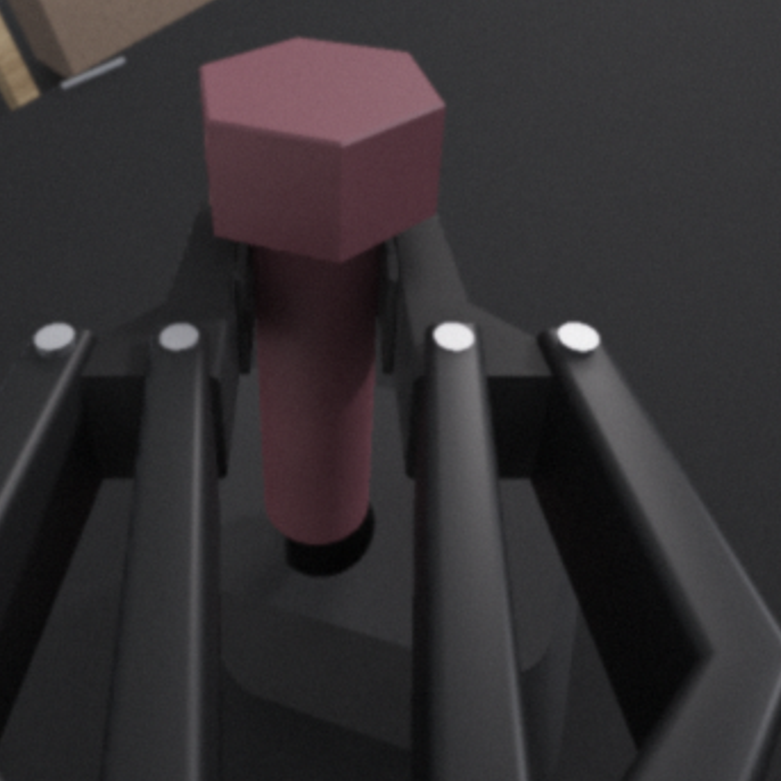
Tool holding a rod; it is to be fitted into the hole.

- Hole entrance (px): (324, 526)
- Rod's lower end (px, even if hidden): (316, 504)
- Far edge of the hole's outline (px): (308, 484)
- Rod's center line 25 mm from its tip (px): (316, 413)
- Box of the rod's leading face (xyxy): [275, 471, 357, 541]
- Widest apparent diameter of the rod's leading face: 82 px
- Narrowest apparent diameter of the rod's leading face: 70 px
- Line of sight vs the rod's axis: 38°
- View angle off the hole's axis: 30°
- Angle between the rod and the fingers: 90°
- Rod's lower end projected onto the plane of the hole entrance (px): (324, 525)
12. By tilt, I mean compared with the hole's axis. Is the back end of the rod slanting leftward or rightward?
It slants rightward.
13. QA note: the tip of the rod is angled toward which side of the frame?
Left
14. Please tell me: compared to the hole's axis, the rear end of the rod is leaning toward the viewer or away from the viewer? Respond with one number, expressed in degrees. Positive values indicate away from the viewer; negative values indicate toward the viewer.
4
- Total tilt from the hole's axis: 14°
